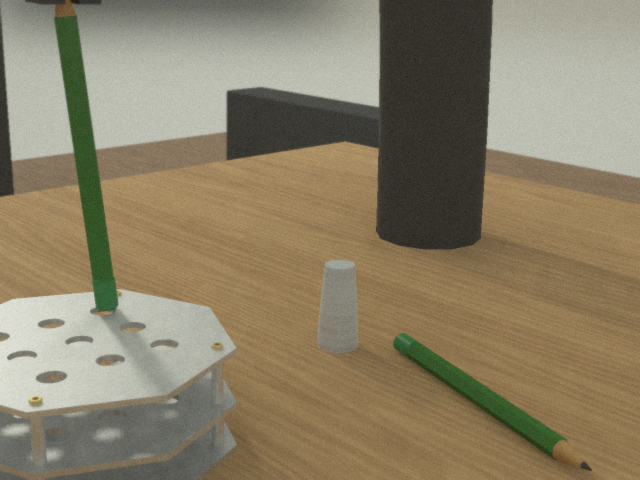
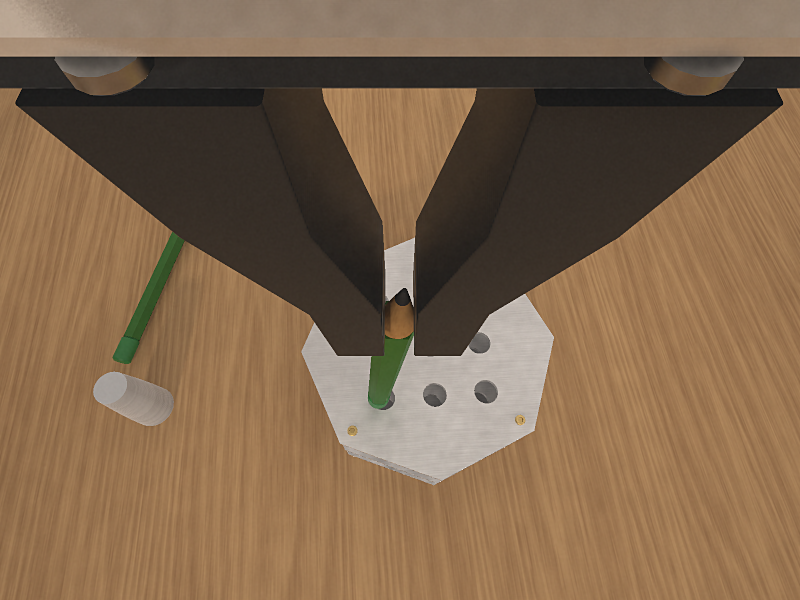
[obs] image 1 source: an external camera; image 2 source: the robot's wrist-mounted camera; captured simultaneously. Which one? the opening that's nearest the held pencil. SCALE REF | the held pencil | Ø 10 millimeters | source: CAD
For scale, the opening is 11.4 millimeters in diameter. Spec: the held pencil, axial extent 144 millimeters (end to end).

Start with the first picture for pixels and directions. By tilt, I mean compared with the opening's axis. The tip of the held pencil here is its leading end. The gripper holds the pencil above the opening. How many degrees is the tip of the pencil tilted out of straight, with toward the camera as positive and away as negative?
+3°
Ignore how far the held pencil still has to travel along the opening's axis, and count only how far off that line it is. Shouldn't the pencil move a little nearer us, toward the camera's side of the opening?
Yes
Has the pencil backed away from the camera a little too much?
Yes
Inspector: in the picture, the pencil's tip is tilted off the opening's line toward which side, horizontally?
Right
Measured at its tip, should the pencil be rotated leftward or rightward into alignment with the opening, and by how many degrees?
Leftward, 5°
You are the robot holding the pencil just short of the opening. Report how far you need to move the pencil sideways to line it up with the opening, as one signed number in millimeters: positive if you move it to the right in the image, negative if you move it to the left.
-2.0 mm
